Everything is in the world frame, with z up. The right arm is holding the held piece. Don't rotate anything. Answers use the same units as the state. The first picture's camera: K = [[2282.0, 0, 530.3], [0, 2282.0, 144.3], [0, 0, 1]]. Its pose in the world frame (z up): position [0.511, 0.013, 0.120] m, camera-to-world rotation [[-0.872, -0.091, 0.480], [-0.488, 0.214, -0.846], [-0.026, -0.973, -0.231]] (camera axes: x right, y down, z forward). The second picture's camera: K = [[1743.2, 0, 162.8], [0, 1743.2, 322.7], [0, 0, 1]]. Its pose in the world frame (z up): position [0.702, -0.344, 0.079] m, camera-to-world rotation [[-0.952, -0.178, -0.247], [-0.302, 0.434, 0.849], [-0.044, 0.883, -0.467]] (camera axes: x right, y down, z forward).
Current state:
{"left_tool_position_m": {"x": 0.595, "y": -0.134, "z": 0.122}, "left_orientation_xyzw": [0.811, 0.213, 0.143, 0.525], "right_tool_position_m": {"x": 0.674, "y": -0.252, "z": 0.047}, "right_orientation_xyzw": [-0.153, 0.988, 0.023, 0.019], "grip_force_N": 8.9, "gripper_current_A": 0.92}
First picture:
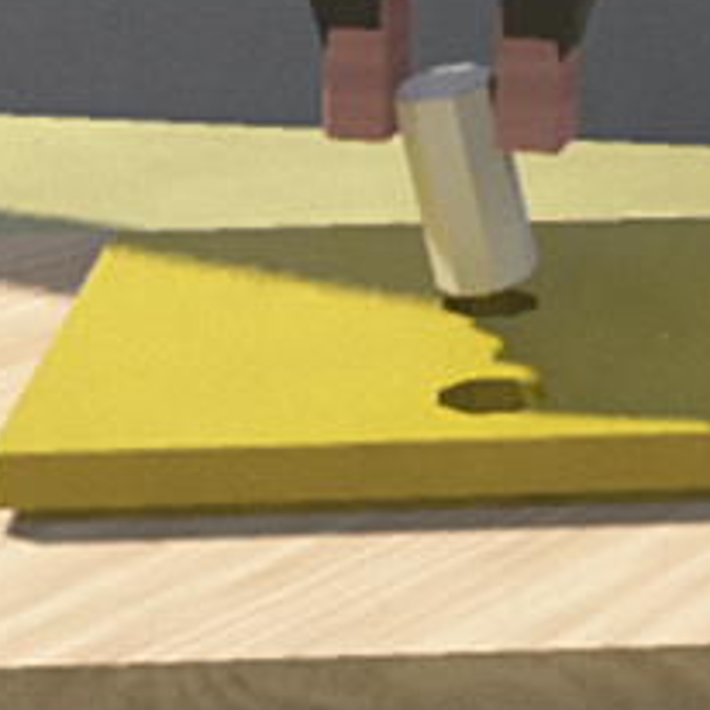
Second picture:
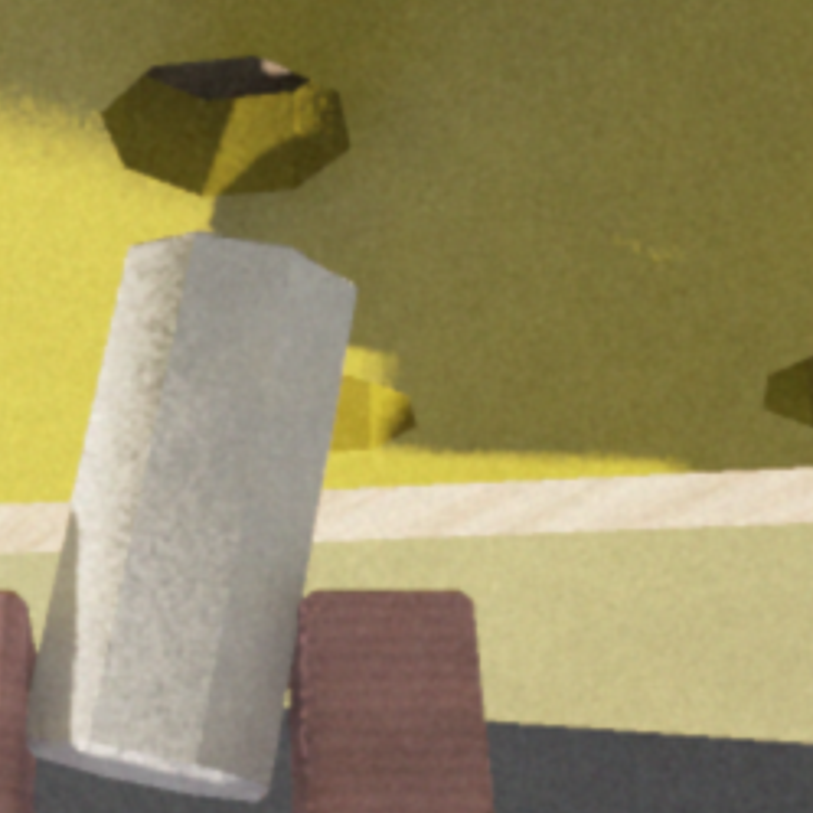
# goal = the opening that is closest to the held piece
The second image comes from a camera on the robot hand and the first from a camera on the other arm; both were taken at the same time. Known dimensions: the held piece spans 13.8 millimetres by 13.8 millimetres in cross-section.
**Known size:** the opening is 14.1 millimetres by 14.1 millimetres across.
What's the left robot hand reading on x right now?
0.595 m
